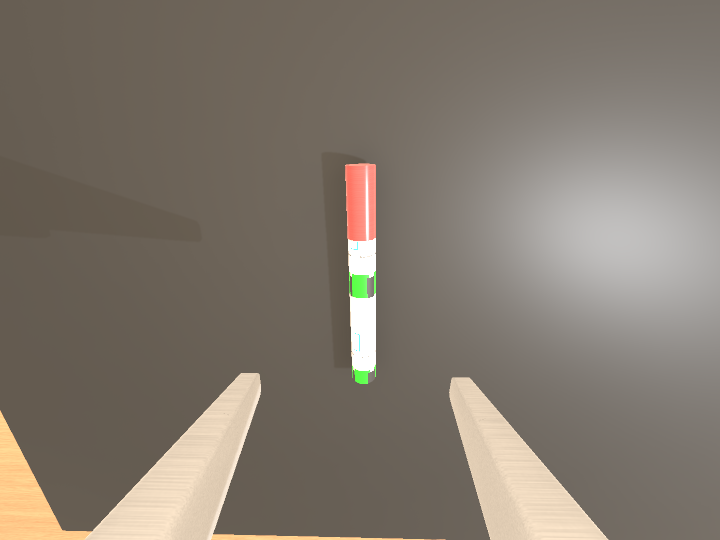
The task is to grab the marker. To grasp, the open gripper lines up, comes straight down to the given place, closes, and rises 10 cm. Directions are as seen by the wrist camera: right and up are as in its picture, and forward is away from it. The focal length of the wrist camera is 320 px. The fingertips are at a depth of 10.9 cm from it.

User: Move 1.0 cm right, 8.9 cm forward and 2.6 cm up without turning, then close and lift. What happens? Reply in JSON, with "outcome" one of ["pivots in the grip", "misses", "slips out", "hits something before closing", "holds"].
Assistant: {"outcome": "holds"}

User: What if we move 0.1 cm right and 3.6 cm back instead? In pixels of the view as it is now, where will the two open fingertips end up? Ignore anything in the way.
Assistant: (216, 436) and (499, 442)

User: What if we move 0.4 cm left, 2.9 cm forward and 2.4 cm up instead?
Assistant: (272, 302) and (422, 306)
